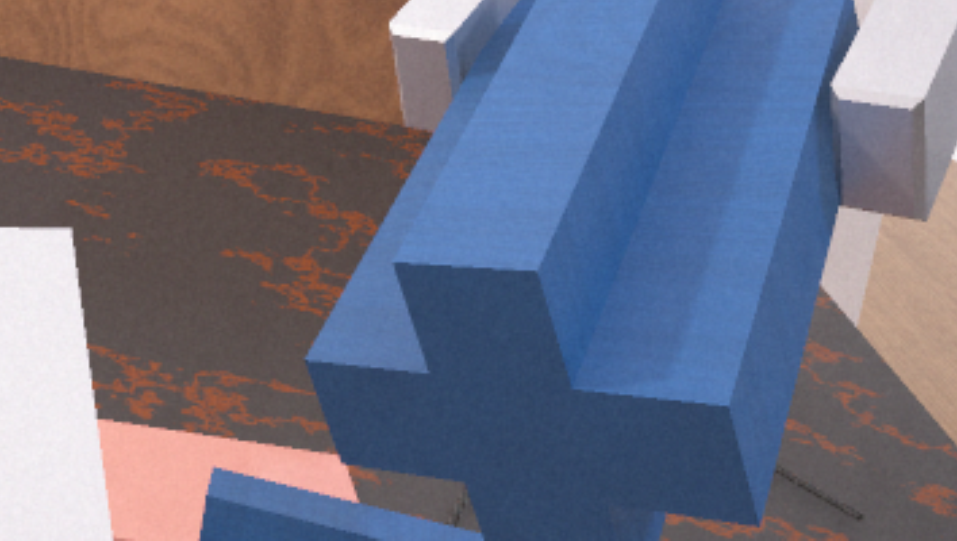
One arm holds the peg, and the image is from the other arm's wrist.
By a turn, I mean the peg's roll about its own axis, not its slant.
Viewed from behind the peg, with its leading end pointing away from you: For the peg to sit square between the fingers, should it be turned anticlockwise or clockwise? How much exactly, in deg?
7° anticlockwise
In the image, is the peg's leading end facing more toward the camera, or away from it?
Toward
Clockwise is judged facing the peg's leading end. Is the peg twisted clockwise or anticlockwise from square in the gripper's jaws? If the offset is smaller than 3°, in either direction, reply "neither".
Anticlockwise
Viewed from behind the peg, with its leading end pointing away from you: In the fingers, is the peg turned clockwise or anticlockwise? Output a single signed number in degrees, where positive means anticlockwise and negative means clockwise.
-7
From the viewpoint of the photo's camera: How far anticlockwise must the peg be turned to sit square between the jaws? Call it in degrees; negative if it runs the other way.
-7
